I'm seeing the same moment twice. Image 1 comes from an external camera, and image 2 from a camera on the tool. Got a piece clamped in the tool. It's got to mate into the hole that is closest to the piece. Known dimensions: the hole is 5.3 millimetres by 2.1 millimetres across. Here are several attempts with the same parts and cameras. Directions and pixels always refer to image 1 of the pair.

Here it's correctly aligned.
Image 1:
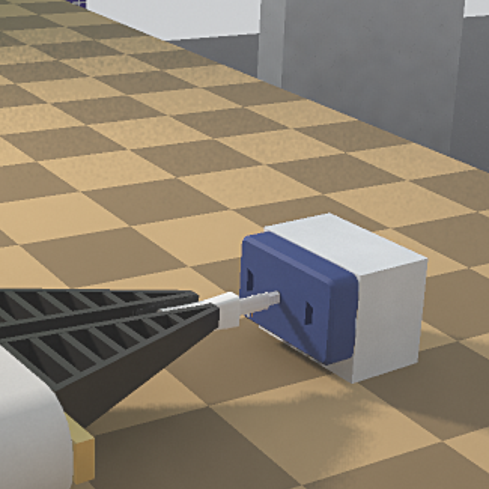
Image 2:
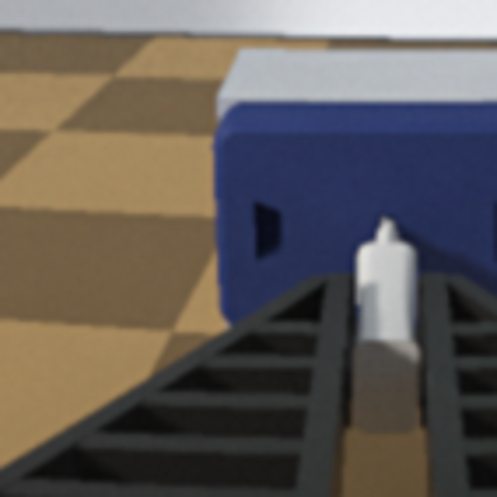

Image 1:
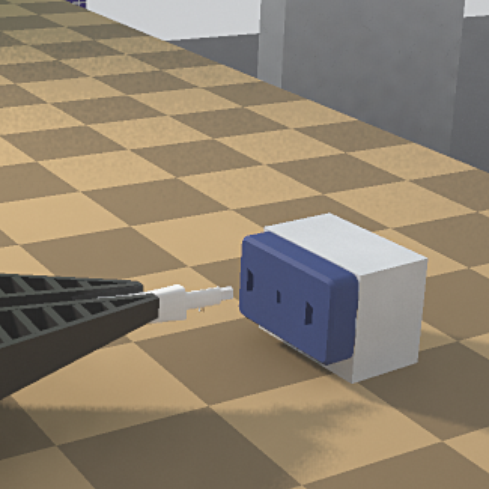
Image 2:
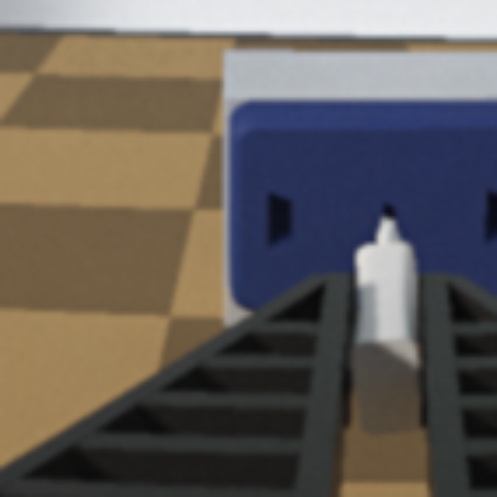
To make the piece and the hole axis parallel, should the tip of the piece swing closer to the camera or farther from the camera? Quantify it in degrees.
7 degrees farther

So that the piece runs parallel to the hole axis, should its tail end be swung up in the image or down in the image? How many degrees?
4 degrees down

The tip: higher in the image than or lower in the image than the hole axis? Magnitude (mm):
5.3 mm higher
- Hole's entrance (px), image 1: (278, 297)
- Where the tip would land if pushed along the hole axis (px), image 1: (275, 282)
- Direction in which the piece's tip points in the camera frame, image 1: [0.87, -0.12, 0.47]

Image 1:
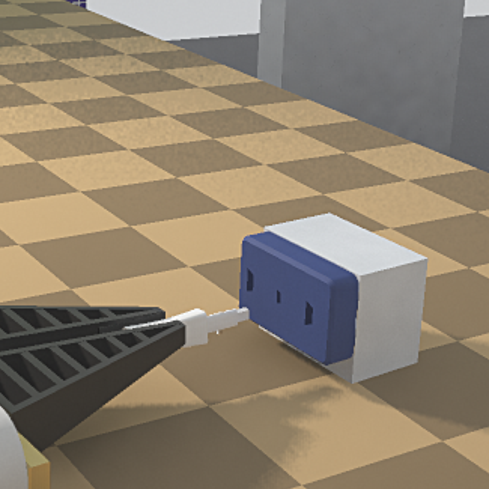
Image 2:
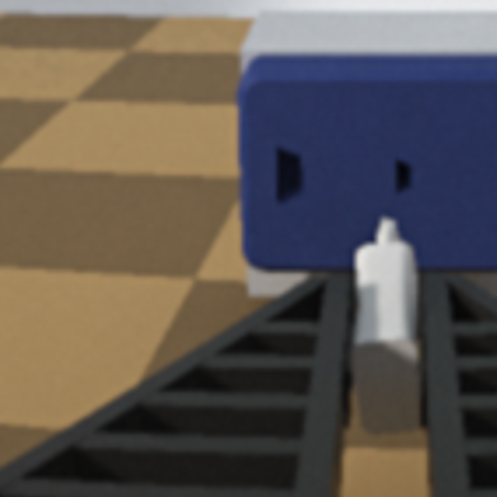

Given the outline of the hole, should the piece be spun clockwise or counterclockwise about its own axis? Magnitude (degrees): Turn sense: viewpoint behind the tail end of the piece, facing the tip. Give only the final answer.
7 degrees clockwise

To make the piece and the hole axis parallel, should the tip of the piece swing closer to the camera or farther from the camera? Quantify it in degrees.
0 degrees

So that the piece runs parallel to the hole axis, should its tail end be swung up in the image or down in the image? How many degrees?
0 degrees

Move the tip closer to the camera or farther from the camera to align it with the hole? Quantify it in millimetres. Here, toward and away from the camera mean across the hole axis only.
3.8 mm closer

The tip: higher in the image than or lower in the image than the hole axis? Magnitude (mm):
2.7 mm lower
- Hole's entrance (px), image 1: (278, 297)
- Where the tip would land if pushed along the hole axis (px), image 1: (274, 306)
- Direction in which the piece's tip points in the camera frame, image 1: [0.80, -0.17, 0.57]

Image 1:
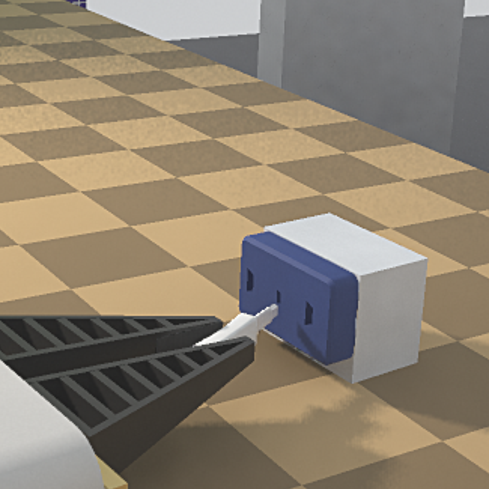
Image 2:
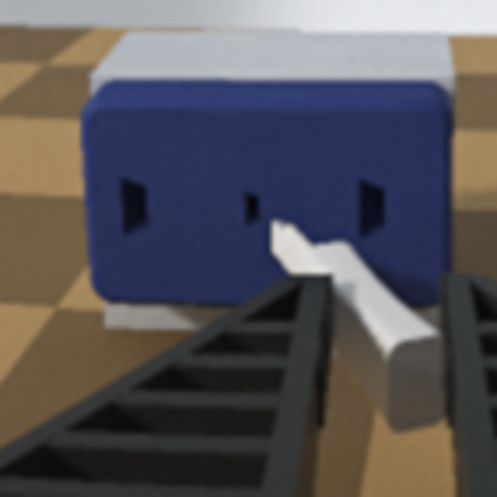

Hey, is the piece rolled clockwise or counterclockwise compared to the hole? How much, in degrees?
0 degrees

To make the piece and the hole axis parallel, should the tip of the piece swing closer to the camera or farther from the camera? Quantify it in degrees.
20 degrees closer

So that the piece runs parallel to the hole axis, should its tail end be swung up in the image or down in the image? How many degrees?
12 degrees up

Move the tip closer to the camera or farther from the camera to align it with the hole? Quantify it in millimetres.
2.3 mm farther

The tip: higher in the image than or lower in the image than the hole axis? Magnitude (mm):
3.9 mm lower
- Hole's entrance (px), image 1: (278, 297)
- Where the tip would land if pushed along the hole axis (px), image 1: (285, 307)
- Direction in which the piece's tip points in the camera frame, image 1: [0.51, -0.28, 0.81]

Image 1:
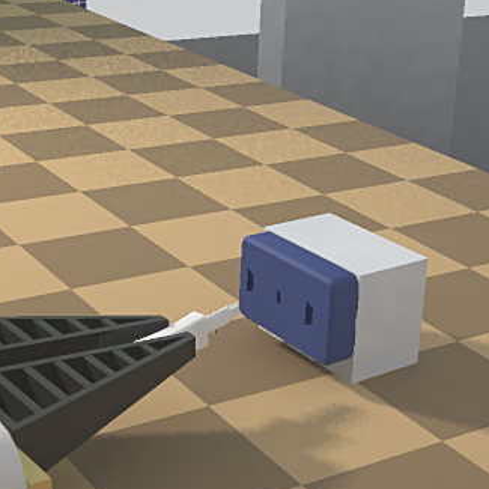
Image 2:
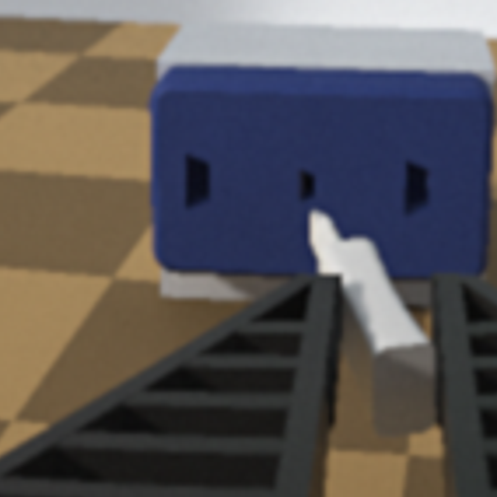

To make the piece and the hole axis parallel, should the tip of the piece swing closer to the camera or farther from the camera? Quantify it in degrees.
11 degrees closer

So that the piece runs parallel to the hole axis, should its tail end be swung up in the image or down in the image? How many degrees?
9 degrees up

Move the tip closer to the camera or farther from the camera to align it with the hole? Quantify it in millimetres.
2.6 mm farther

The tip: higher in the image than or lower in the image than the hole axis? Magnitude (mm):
0.4 mm lower
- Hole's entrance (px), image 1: (278, 297)
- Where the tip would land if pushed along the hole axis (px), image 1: (283, 297)
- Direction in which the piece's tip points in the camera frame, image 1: [0.63, -0.28, 0.73]

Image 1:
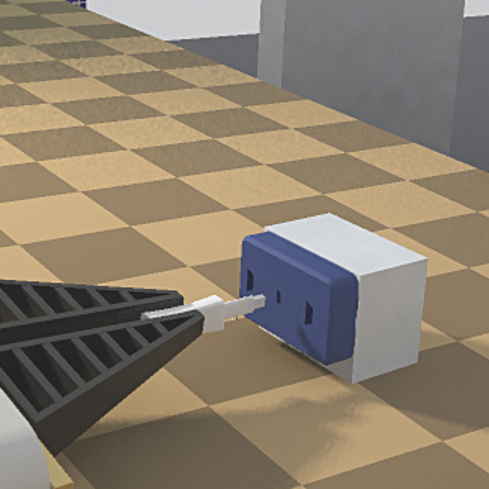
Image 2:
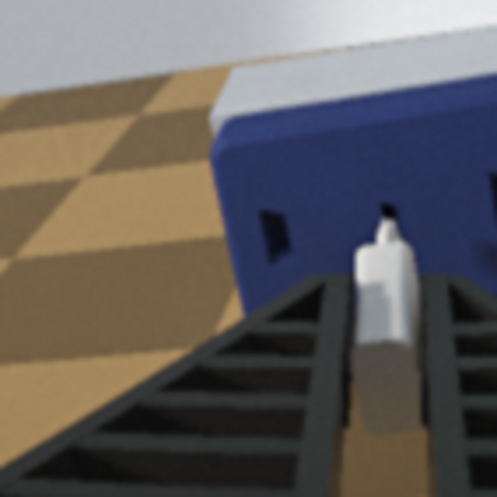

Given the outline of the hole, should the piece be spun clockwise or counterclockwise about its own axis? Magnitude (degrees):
0 degrees

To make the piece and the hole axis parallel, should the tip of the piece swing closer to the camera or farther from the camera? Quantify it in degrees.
0 degrees

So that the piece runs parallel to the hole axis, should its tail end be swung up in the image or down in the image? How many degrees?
0 degrees

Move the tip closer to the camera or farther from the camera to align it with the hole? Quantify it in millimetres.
0.2 mm farther

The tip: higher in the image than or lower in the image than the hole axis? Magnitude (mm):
0.2 mm higher
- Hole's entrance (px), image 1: (278, 297)
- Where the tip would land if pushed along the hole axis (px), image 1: (278, 297)
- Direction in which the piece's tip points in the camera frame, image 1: [0.80, -0.17, 0.57]
